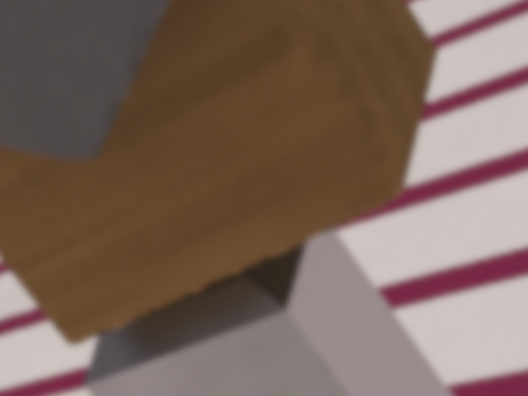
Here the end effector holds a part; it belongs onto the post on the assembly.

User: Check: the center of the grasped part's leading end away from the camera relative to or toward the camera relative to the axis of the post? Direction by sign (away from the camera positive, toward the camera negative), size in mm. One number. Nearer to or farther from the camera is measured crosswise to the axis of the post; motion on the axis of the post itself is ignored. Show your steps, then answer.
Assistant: Lower end at (253, 200), post at (181, 274)
Gap along the axis ≈ 1.6 mm
Pushed straight on, it lands at (267, 219)
Its miss has a component of 5.7 px toward the camera
Scale that way ≈ 6.3 px/mm
Offset = 5.7 / 6.3 = 0.9 mm
So: -0.9
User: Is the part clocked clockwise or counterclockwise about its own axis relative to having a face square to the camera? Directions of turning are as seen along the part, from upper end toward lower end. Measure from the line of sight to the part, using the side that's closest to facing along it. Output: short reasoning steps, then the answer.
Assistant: Across its lower end, its midline runs from (106, 272) to (426, 115)
Square to the camera, that would run from (98, 308) to (417, 85)
So it's rolled about 26° clockwise
So: clockwise
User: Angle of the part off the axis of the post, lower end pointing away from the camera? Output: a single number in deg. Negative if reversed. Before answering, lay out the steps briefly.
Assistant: If it were straight, the part would be seen about 67° from end-on
It's seen about 71° from end-on
Its upper end leans 71 - 67 = 4° away from the camera, so its lower end points toward the camera
So: -4
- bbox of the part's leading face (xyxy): [63, 46, 443, 353]
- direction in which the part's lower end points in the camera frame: [0.61, 0.75, 0.25]
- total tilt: 4 deg
